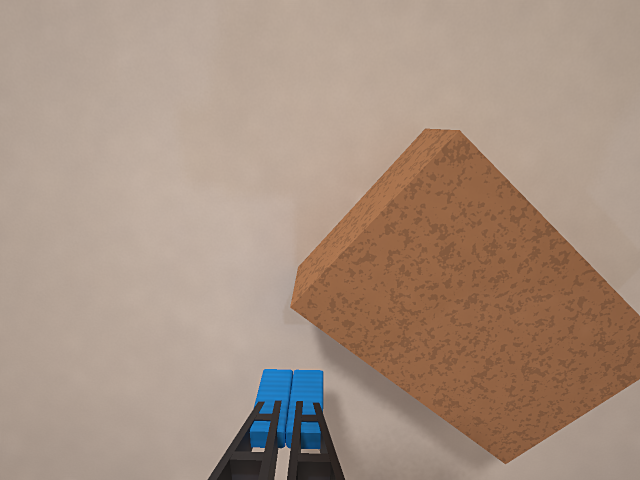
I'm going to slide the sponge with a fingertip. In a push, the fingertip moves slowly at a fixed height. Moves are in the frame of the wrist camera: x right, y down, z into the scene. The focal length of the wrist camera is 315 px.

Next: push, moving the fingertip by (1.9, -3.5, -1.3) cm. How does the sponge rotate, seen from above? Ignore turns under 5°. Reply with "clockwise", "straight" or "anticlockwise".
clockwise
